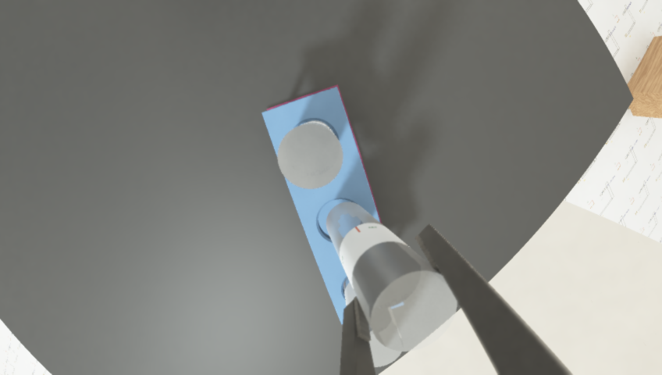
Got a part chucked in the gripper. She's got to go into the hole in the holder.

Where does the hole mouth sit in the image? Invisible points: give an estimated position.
[340, 221]
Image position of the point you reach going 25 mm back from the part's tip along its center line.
[354, 232]
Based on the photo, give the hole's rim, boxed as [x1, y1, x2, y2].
[318, 199, 362, 242]
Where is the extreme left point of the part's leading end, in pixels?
[328, 227]
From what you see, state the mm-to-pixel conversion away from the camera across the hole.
1.5
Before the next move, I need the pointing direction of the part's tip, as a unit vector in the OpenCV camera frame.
[-0.12, -0.12, 0.99]
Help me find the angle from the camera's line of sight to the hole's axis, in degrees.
19
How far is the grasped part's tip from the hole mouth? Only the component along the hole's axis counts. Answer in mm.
2.9 mm
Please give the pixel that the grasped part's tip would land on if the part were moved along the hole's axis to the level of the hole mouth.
[346, 221]
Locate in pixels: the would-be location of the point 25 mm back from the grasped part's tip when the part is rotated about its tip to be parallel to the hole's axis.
[350, 236]
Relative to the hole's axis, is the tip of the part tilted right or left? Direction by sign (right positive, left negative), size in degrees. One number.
-6
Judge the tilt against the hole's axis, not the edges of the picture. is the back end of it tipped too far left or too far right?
right
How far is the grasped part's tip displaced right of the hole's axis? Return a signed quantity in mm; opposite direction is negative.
3.9
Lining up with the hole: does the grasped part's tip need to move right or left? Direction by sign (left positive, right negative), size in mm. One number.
3.9
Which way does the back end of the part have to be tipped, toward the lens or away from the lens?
Away from the lens
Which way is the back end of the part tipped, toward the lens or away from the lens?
Toward the lens
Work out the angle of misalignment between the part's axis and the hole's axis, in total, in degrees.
8
